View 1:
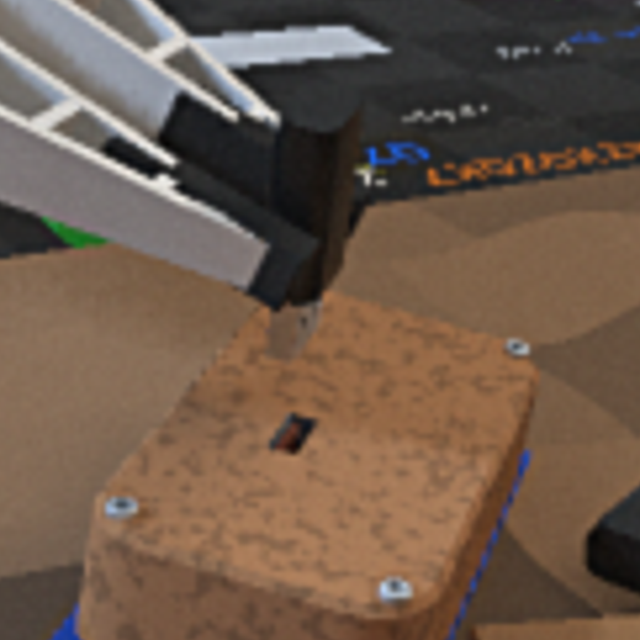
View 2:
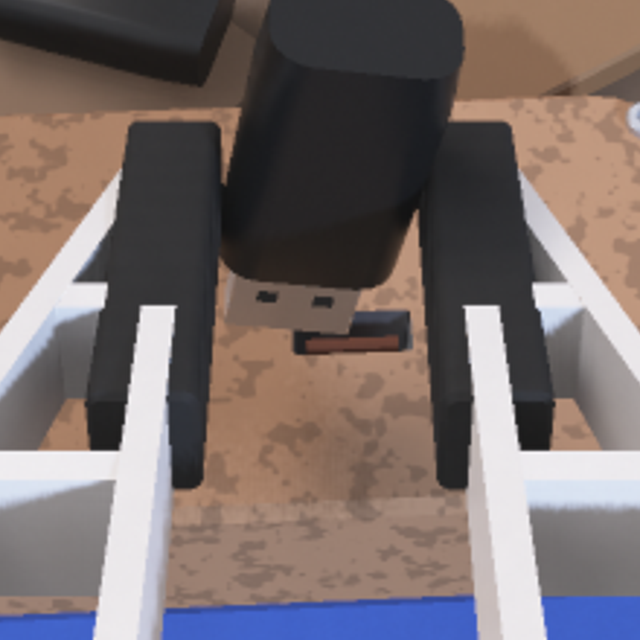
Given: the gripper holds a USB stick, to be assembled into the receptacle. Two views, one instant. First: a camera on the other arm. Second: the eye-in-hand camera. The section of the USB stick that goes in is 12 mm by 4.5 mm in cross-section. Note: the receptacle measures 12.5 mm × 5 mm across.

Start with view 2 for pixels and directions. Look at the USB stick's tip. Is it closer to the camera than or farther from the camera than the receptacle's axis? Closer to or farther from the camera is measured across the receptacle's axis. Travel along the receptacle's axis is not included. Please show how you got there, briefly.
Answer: View 2: tip at (286, 310), receptacle at (352, 332)
View 1: tip at (292, 341), receptacle at (293, 433)
Let g be the gap along the axis, d the offset away from view 2's camera, and s the offset to the right in view 2
s ≈ -6.6 mm
In view 2 it looks 1.9 mm out along the axis: 0.51 g + 0.86 d + 0.03 s = 1.9
In view 1 it looks 14.0 mm out along the axis: 0.88 g - 0.13 d - 0.46 s = 14.0
Solving: g = 11.8 mm, d = -4.6 mm
Answer: closer
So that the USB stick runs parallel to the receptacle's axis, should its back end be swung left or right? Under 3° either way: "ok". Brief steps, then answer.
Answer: Tip at (286, 310)
30 mm back along its center line: (339, 122)
If it were straight, that would be at (280, 120)
The difference has a component of 59.0 px right
At about 11.94 px/mm, that's 59.0 / 11.94 = 4.9 mm
Its back end leans asin(4.9 / 30) = 9° that way, so its tip points left
Answer: left
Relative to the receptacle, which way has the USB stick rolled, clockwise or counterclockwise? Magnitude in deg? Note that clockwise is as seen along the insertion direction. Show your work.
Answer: Across its tip, its midline runs from (224, 305) to (347, 316)
Matched to the receptacle, that would run from (224, 307) to (347, 313)
So it's rolled about 3° clockwise
Answer: clockwise, 3°
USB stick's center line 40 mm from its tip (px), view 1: (320, 119)
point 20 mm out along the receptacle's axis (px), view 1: (314, 318)
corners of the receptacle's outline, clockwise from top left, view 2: (291, 313), (410, 309), (413, 350), (292, 355)
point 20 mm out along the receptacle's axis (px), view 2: (355, 222)
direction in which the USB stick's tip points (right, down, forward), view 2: [-0.16, 0.65, 0.74]
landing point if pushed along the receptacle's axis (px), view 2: (288, 371)
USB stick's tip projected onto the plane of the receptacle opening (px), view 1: (280, 407)
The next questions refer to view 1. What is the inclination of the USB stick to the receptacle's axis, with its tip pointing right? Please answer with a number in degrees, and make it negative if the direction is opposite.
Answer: 2
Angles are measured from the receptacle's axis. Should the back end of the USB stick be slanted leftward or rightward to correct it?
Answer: It should be slanted rightward.
